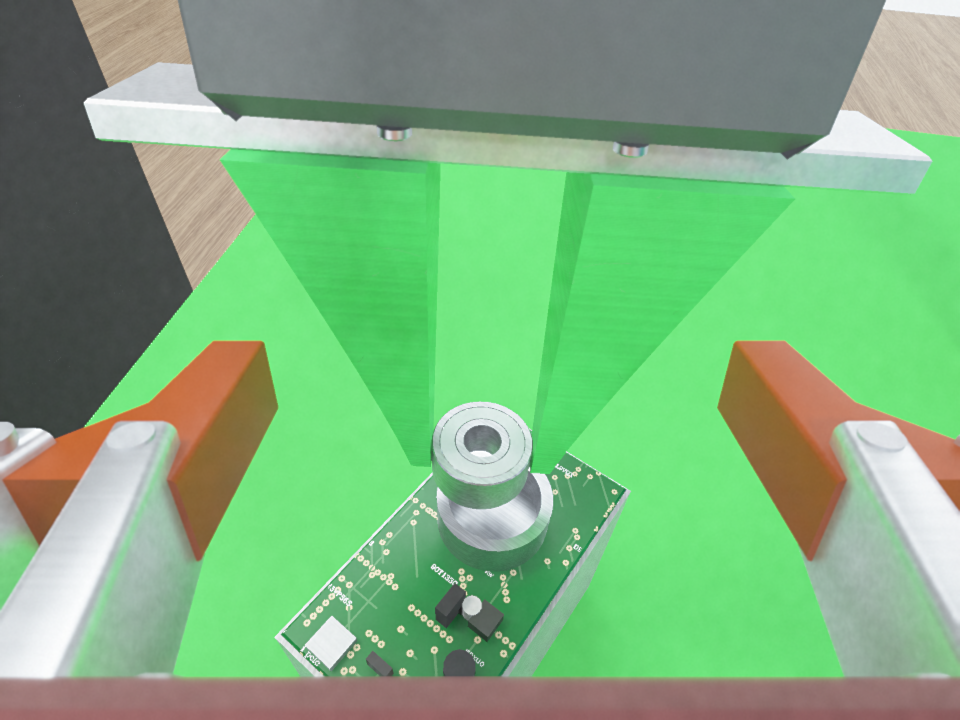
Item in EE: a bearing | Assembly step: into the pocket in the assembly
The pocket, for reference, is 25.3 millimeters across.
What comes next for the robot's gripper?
Move the bearing 5 mm right and 2 mm closer to the camera. Then slide it straight in.
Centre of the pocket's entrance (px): (495, 495)
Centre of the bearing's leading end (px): (480, 466)
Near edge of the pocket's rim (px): (491, 539)
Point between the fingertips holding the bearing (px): (480, 462)
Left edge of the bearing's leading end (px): (432, 461)
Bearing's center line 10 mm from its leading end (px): (482, 443)
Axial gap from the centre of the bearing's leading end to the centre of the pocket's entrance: 11 mm
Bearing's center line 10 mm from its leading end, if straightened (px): (481, 443)
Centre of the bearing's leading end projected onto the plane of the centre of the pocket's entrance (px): (478, 488)
